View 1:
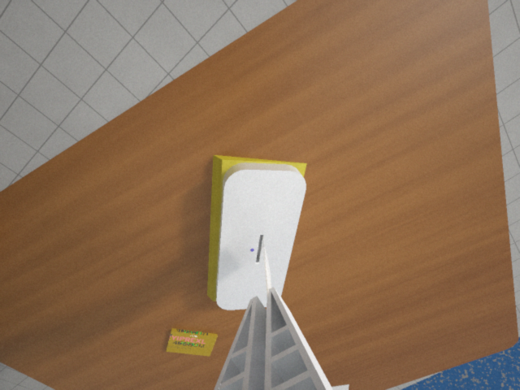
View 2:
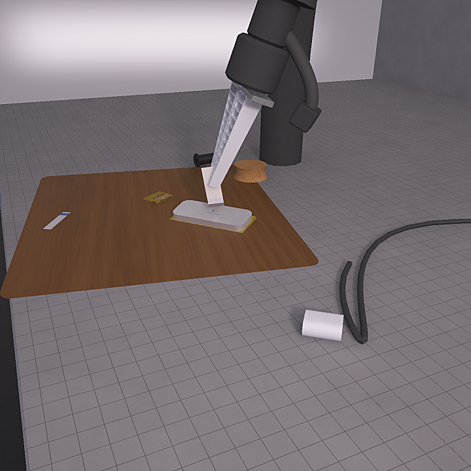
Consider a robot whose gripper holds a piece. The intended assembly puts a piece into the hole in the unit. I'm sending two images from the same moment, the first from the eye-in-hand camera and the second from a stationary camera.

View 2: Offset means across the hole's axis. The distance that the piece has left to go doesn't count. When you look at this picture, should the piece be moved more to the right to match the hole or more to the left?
left
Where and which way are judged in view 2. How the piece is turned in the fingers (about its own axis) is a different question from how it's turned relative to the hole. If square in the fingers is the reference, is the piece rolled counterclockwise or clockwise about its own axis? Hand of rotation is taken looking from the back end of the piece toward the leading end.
Clockwise
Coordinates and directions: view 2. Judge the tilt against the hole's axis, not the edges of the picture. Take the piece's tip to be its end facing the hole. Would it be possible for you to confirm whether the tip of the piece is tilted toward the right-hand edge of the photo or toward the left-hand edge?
It is tilted toward the right-hand edge.
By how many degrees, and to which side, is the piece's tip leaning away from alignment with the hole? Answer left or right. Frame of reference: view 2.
7 degrees, right
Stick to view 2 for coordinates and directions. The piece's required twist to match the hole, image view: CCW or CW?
CW
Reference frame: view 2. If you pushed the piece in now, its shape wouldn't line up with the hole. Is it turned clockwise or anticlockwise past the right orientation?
It's turned anticlockwise past it.
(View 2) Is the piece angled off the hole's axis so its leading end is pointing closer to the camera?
Yes
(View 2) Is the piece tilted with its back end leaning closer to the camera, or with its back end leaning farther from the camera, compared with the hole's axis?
Farther
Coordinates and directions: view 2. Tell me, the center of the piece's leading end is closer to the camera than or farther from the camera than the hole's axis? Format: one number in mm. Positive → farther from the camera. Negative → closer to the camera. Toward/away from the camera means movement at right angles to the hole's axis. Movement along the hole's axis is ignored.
-4
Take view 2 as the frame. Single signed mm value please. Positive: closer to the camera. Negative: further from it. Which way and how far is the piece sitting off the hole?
4
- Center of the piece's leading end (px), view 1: (265,252)
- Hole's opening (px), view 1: (259,249)
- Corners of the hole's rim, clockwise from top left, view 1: (260,235), (263,235), (258,263), (255,263)
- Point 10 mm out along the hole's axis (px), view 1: (263,263)
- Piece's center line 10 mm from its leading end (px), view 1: (267,270)
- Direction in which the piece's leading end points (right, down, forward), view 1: [-0.06, -0.63, 0.77]
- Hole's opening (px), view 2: (211,212)
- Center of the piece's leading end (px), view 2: (216,206)
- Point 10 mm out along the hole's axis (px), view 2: (211,205)
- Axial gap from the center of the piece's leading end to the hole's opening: 10 mm
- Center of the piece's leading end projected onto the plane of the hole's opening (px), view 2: (217,213)
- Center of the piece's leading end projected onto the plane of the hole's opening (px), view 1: (261,239)
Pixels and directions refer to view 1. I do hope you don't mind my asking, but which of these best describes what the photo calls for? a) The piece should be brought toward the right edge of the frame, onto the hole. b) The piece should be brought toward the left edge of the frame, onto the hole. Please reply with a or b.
b
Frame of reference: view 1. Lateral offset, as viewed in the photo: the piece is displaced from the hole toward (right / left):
Right
